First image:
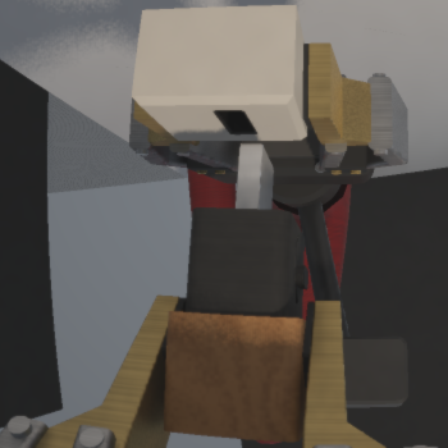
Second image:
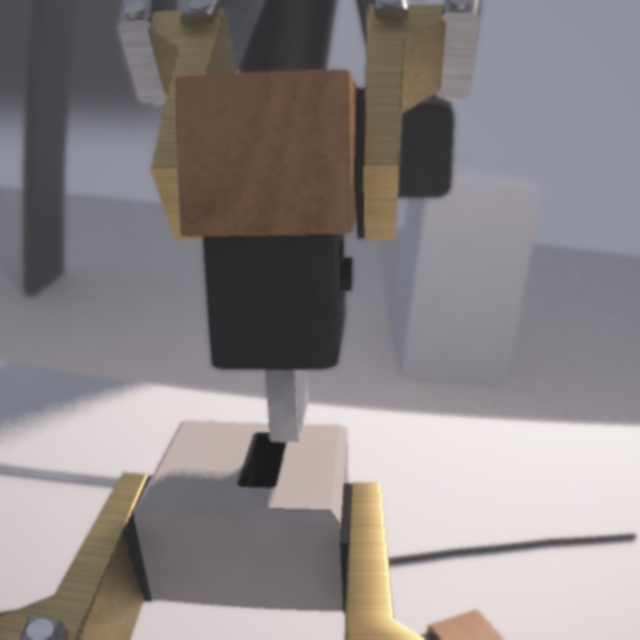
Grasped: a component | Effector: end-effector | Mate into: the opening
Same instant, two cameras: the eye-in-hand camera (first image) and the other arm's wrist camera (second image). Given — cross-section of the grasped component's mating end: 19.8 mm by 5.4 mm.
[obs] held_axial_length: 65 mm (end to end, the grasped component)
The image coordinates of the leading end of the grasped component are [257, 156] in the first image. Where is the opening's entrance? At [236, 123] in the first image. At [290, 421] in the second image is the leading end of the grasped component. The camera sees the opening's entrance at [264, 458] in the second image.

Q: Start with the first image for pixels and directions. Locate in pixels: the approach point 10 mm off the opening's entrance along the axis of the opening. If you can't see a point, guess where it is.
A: [234, 161]

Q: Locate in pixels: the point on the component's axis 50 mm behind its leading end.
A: [247, 361]

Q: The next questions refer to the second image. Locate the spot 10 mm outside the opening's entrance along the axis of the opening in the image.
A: [260, 415]

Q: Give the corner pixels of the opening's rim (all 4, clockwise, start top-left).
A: [256, 433], [286, 433], [273, 486], [239, 485]

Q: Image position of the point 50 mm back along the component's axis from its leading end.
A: [278, 165]

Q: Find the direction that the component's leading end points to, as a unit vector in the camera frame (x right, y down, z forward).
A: [0.02, 0.99, 0.17]

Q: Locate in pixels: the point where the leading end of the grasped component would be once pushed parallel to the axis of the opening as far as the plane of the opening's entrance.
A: [292, 458]

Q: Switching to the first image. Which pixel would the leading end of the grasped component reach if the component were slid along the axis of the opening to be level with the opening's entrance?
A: [259, 122]

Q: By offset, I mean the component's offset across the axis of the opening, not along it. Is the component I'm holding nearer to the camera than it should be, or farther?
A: It's nearer than it should be.

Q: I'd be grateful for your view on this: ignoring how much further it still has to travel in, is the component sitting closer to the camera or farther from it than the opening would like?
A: closer

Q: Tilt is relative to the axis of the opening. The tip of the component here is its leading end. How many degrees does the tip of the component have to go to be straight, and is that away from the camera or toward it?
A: 4°, toward the camera

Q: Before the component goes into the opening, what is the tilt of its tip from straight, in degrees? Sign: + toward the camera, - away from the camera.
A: -4°
